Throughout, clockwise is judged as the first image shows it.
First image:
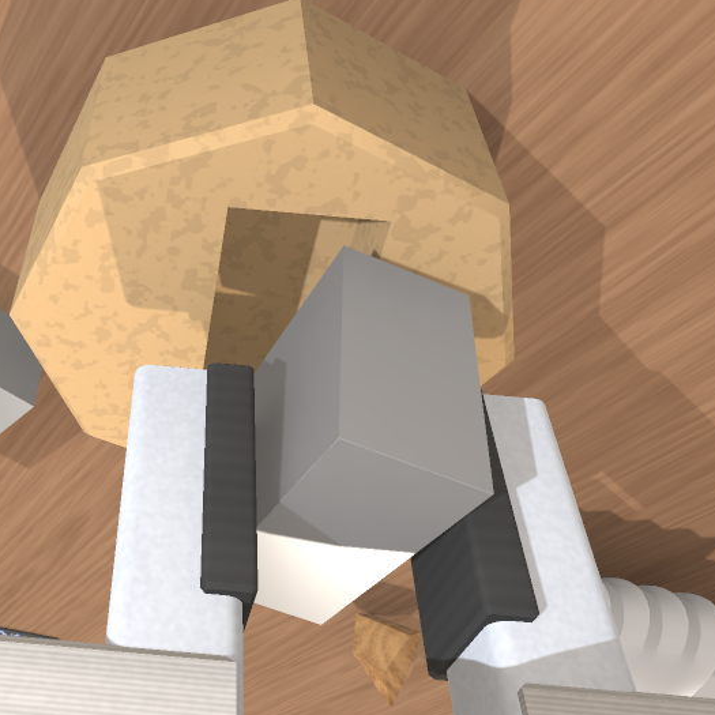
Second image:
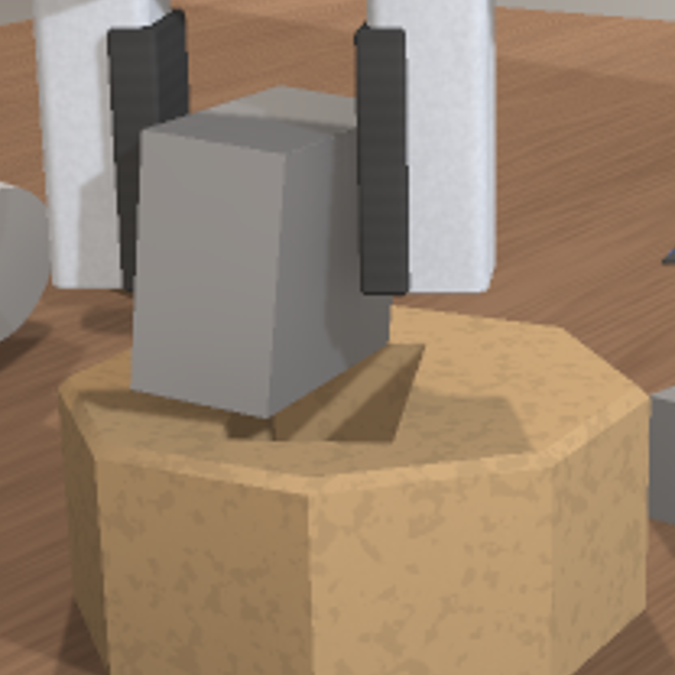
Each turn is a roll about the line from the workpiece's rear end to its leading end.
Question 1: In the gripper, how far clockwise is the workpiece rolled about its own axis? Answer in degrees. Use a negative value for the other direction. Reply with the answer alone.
16
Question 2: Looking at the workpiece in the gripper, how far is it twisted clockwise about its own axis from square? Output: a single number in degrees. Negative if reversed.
16
